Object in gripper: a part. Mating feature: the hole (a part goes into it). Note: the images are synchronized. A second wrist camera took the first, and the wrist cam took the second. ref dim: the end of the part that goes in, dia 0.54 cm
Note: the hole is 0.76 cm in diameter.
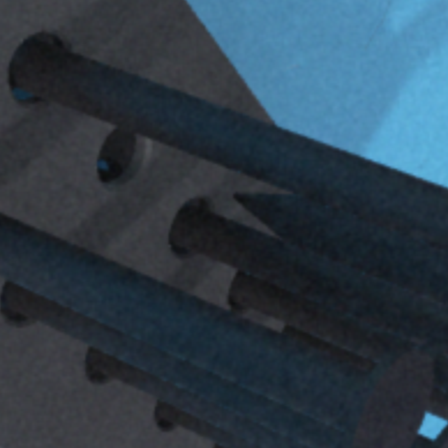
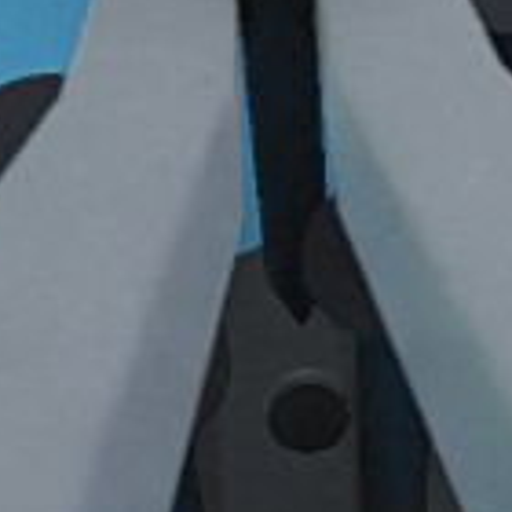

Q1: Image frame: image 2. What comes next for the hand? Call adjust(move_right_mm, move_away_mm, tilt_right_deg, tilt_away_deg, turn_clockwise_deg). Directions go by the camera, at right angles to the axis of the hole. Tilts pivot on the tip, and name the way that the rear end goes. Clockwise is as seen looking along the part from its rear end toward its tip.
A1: adjust(0.0, -0.5, 0, 0, 0)
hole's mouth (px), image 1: [125, 156]
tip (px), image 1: [235, 195]
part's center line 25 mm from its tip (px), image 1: [429, 270]
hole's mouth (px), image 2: [308, 411]
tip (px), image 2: [302, 320]
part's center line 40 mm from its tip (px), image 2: [278, 26]
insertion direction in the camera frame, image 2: [-0.02, 0.67, 0.74]
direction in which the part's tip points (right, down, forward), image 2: [-0.01, 0.67, 0.74]
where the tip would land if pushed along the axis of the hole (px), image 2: [307, 406]
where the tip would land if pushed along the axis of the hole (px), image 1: [127, 153]
